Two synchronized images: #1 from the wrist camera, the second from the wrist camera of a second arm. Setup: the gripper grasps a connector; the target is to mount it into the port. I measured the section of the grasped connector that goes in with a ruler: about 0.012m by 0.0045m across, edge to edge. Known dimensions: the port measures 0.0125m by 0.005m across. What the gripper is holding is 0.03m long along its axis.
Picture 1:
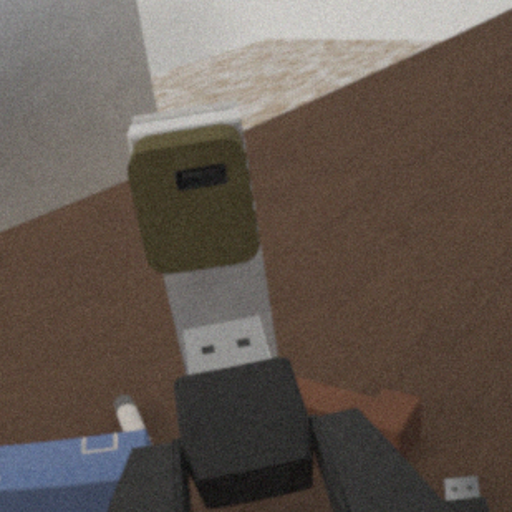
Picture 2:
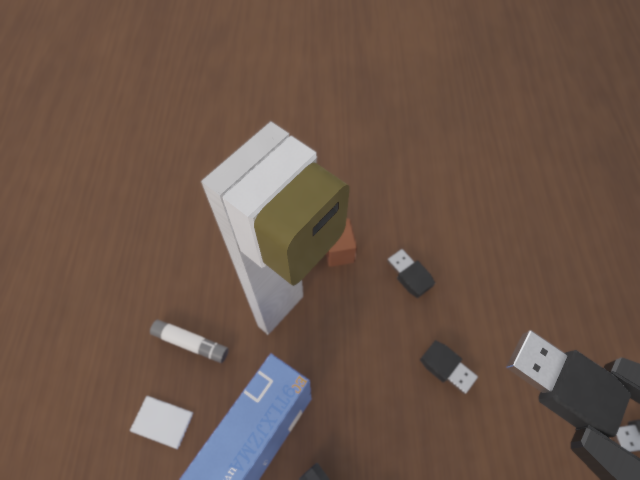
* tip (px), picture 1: (222, 332)
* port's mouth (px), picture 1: (201, 177)
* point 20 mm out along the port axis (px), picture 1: (201, 208)
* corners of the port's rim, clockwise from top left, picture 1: (175, 172), (224, 164), (227, 182), (178, 190)
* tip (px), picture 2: (518, 348)
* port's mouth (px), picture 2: (325, 219)
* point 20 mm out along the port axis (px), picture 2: (375, 254)
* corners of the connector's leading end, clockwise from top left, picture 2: (522, 333), (530, 330), (513, 365), (505, 367)
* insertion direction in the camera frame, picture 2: [-0.77, -0.57, 0.30]
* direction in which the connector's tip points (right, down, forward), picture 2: [-0.81, -0.57, 0.15]
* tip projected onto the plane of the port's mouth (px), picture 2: (331, 215)
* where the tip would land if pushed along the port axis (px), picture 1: (212, 179)
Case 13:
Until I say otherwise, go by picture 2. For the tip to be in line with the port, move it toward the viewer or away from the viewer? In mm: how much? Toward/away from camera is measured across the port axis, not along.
toward, 2.2 mm
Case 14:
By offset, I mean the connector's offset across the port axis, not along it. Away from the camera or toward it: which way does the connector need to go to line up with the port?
toward
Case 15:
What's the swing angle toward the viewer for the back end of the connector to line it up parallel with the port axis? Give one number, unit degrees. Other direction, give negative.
9
